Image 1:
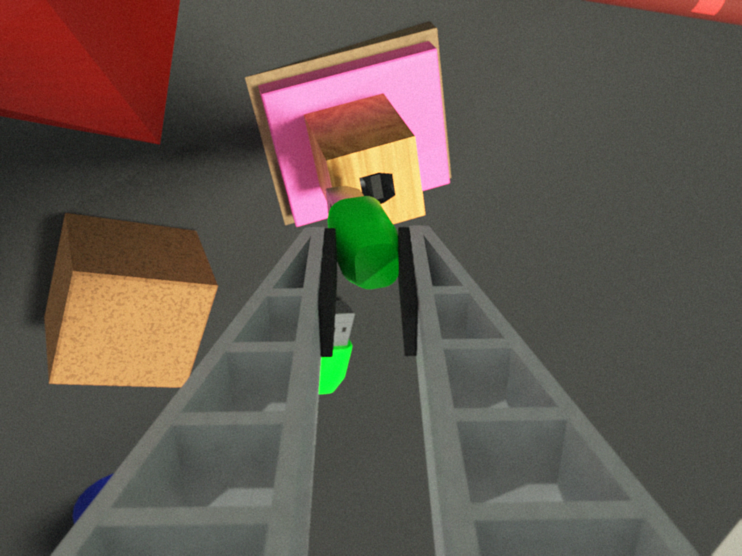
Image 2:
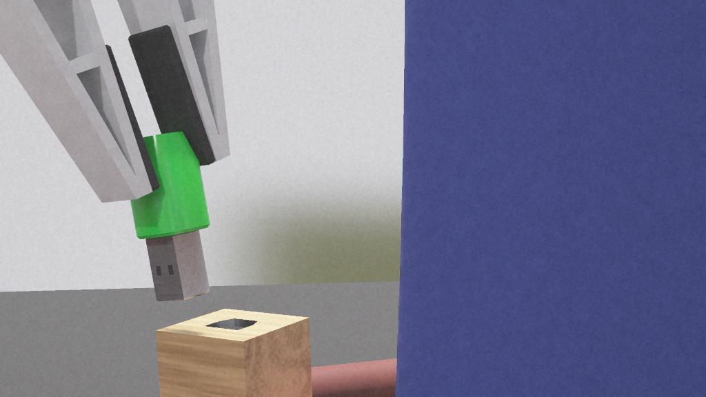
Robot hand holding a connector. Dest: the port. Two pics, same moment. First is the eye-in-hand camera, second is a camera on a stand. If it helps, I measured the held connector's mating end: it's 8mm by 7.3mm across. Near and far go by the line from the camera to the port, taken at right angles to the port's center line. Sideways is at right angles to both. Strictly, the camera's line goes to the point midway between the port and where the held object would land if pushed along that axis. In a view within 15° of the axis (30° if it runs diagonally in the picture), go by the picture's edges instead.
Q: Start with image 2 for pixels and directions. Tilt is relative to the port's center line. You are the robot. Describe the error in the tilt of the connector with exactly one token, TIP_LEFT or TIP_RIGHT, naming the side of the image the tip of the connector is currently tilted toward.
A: TIP_RIGHT
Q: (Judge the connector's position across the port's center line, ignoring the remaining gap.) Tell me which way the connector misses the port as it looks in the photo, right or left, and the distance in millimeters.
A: Left, 8.7 millimeters
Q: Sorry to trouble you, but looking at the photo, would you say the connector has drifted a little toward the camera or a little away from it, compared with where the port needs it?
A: toward
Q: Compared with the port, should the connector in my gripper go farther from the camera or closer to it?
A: It should go farther from the camera.
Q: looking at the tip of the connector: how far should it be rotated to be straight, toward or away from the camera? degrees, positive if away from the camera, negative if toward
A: +5°
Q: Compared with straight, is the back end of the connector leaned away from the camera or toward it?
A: Away from the camera
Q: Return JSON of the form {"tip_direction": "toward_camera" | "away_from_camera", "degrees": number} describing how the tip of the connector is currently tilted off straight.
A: {"tip_direction": "toward_camera", "degrees": 5}
